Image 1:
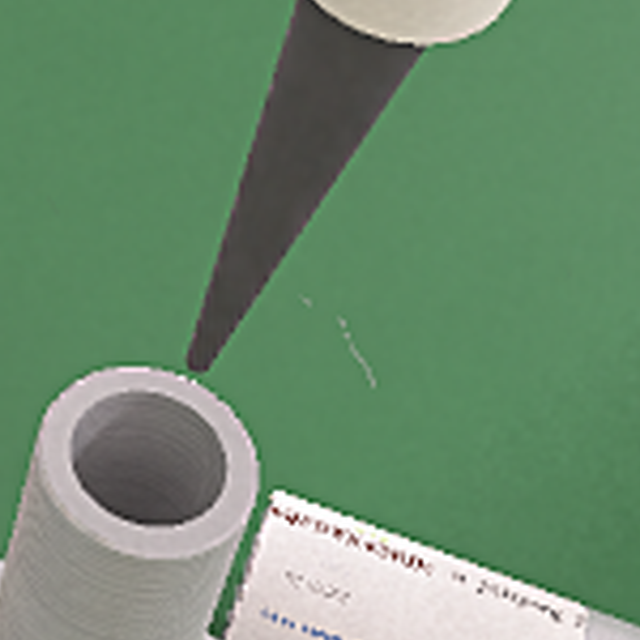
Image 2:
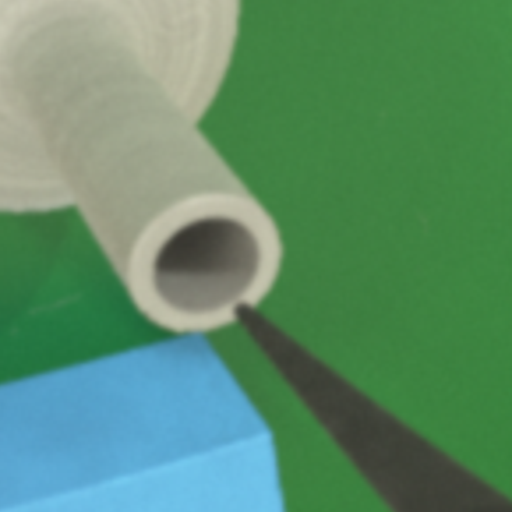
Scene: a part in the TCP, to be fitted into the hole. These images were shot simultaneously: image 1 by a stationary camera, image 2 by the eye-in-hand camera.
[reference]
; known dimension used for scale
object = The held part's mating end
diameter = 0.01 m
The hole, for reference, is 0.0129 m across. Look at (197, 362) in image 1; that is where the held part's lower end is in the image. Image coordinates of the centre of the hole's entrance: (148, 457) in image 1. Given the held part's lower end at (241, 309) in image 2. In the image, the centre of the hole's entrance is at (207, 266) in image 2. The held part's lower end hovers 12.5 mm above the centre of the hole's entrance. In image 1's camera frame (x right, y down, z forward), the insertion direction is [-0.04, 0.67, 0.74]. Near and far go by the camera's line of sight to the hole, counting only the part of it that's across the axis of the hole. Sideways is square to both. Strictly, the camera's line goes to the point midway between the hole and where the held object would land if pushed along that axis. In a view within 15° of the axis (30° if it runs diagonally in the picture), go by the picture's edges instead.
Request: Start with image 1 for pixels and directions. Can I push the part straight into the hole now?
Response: No. Tilt the part's back end 4.1 degrees to the left and 3.0 degrees further from the camera, pivoting on its tip. Move the part 1 mm to the left and 2 mm nearer to the camera. Then push it straight in.
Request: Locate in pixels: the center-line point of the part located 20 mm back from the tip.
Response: (262, 227)
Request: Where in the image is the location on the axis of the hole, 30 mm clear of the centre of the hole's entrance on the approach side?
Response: (216, 241)
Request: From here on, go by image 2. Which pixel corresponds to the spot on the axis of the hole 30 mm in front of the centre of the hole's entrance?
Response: (317, 413)
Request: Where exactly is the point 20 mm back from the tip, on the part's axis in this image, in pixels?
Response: (335, 402)
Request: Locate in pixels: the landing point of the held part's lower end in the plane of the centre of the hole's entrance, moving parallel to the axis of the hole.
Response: (199, 252)
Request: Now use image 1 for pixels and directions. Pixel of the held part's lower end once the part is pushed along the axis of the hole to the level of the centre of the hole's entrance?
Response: (170, 447)
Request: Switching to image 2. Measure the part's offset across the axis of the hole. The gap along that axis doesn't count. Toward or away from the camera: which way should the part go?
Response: Away from the camera
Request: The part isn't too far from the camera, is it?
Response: No, it isn't.
